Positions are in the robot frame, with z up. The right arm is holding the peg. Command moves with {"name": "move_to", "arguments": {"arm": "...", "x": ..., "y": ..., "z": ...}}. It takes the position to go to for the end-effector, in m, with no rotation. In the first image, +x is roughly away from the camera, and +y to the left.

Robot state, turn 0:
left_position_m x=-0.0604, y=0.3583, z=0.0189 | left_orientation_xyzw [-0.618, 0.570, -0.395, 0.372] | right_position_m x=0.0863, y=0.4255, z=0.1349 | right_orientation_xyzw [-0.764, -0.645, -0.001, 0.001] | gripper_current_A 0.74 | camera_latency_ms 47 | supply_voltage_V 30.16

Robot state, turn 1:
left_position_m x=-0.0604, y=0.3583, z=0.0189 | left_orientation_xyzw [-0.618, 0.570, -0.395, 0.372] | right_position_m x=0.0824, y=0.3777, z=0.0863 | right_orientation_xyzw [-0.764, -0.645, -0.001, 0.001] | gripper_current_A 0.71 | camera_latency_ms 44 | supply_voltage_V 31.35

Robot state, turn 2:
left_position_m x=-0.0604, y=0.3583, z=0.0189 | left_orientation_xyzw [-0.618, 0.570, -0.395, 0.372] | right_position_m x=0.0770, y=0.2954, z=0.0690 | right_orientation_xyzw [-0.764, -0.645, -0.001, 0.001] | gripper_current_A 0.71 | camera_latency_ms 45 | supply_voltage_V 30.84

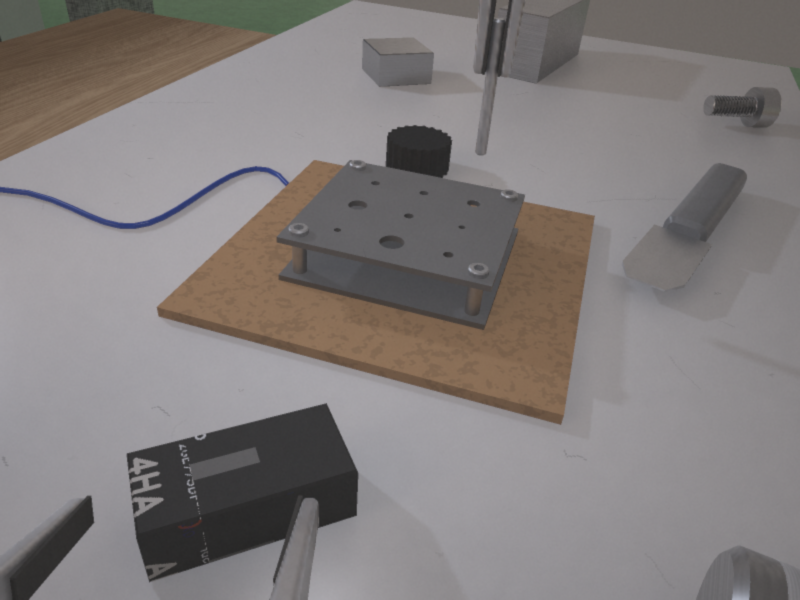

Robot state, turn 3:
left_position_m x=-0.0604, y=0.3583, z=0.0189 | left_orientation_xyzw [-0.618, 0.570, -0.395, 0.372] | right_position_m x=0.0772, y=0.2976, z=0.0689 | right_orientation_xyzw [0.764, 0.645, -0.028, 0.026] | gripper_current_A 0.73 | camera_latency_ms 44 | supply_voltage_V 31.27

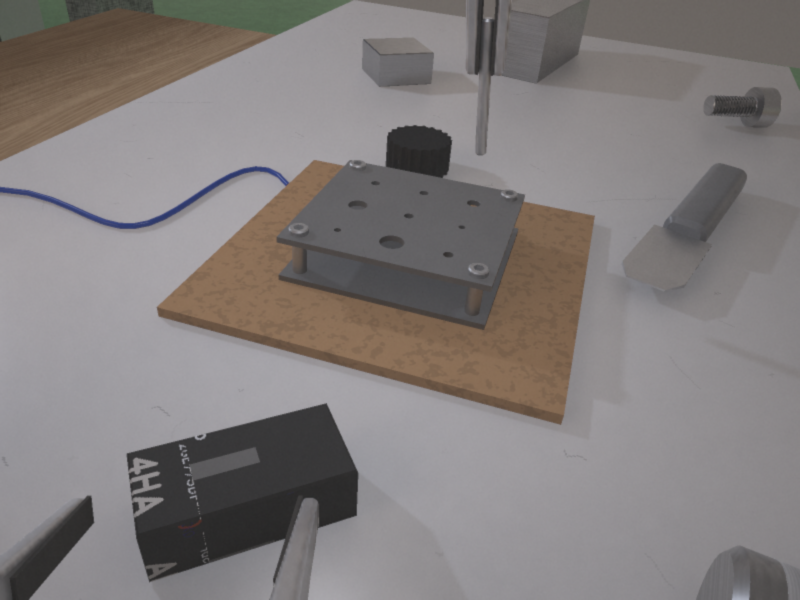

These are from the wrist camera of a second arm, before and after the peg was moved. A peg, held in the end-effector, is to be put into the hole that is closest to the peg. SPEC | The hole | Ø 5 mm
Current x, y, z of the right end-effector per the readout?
x=0.0772, y=0.2976, z=0.0689
